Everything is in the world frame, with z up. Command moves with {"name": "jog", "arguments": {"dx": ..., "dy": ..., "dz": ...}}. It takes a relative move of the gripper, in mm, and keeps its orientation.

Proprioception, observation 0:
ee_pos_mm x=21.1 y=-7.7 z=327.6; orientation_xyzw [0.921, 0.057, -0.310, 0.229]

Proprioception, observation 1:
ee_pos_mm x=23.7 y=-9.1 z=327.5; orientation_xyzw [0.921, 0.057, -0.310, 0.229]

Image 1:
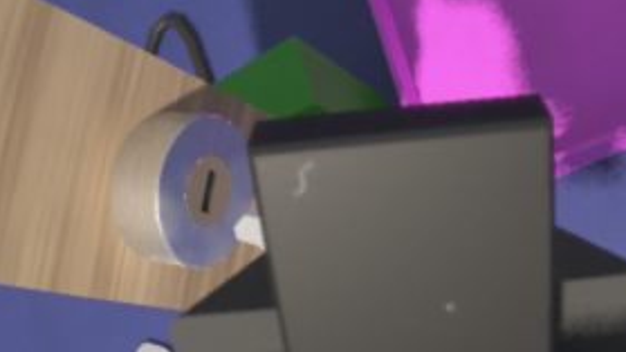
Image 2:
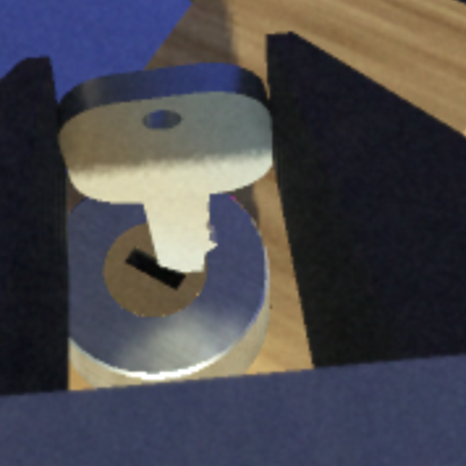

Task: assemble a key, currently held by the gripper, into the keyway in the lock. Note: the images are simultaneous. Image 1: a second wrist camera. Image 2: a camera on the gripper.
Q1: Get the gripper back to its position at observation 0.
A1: {"name": "jog", "arguments": {"dx": -2.6, "dy": 1.4, "dz": 0.1}}

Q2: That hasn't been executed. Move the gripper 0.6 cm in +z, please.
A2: {"name": "jog", "arguments": {"dx": 0.0, "dy": 0.0, "dz": 6.0}}
